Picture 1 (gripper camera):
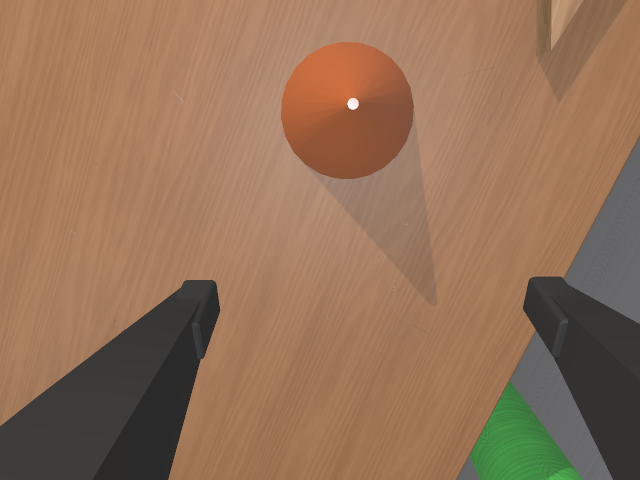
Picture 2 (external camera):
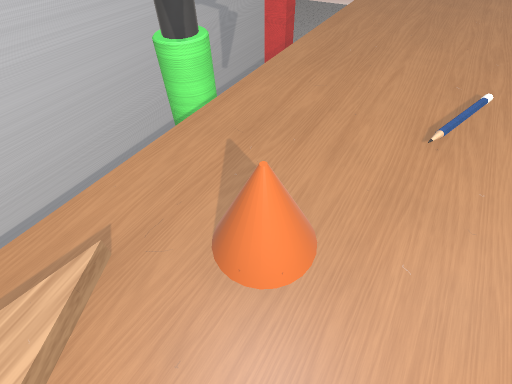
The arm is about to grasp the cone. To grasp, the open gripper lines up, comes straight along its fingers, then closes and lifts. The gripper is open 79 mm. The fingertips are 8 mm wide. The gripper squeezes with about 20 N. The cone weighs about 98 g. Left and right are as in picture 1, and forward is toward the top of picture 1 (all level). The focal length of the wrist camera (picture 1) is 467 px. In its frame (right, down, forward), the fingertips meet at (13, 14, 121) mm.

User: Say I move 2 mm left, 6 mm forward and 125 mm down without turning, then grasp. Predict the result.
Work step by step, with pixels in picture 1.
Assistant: Open fingertips: (271, 204) and (424, 202)
Their height above the table: 31 mm
Way in: clear.
Between the pads: nothing. They close 27 mm to the side of it.
Answer: The fingers miss it, and close on air.

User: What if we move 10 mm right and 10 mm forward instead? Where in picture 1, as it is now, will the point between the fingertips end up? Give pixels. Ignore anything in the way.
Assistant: (412, 256)
